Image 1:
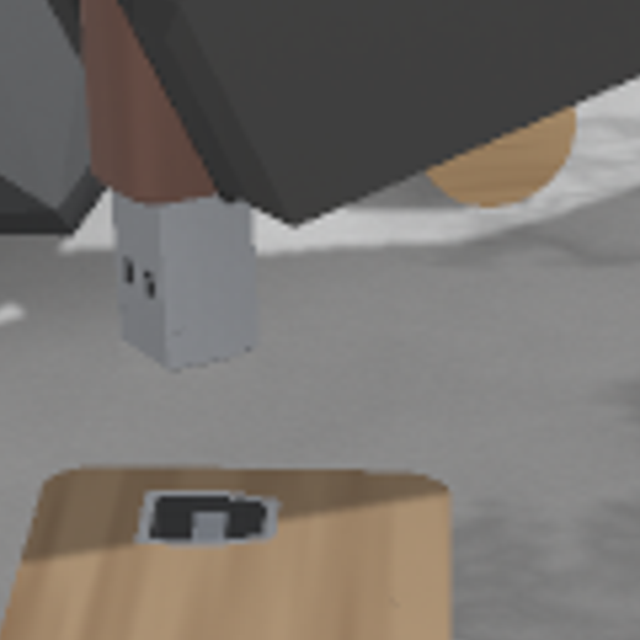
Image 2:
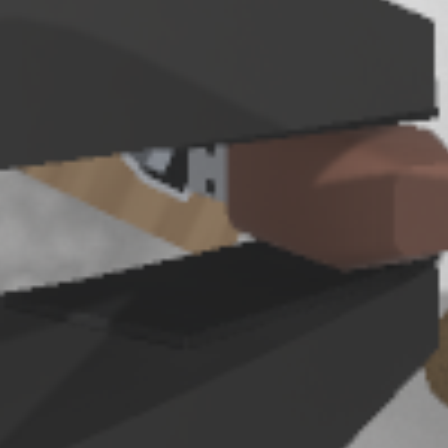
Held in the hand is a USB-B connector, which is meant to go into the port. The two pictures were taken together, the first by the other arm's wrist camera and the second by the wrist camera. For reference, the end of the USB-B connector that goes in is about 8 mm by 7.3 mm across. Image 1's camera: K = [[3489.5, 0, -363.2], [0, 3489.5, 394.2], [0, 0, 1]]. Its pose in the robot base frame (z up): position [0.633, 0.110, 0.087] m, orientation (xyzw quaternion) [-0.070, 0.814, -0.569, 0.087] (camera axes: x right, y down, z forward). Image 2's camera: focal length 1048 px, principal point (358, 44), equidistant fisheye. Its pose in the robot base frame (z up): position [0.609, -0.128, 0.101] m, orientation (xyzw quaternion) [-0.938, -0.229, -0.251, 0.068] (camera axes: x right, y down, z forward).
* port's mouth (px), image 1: (208, 518)
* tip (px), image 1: (193, 347)
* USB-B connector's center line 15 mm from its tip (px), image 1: (181, 136)
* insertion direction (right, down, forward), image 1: [0.06, 0.94, 0.34]
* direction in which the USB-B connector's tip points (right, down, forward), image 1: [0.10, 0.94, 0.33]
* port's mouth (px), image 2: (169, 142)
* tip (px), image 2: (220, 158)
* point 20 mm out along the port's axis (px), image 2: (245, 158)
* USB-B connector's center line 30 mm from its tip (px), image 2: (396, 200)
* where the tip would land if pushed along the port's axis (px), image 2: (176, 148)
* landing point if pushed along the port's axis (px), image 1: (194, 516)
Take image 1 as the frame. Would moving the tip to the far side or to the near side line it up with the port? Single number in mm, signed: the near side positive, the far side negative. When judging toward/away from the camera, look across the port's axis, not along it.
+0.3
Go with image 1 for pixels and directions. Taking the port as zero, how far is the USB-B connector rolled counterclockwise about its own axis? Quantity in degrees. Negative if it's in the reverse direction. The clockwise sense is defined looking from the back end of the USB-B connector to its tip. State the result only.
+28
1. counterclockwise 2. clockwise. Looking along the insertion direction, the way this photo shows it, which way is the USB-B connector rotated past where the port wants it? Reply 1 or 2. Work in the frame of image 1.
1
